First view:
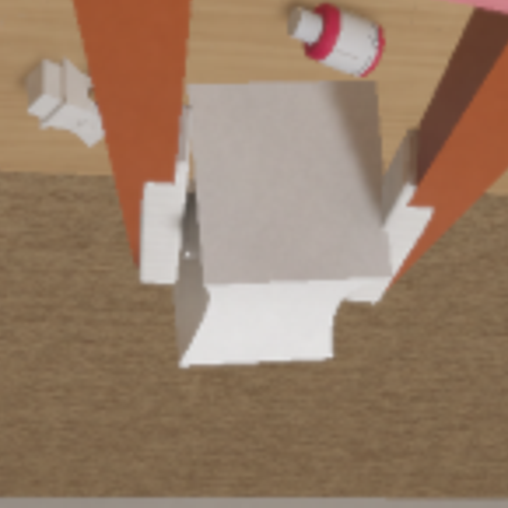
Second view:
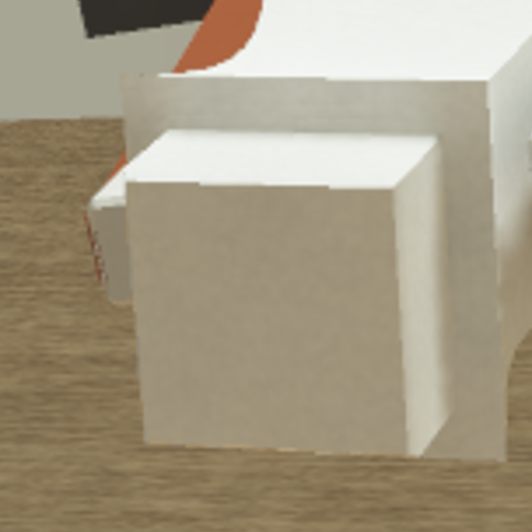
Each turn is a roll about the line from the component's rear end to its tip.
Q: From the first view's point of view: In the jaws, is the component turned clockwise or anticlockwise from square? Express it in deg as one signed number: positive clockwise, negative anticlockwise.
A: -9
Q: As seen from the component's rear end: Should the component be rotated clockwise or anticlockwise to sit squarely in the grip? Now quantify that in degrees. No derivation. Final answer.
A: 9 degrees clockwise
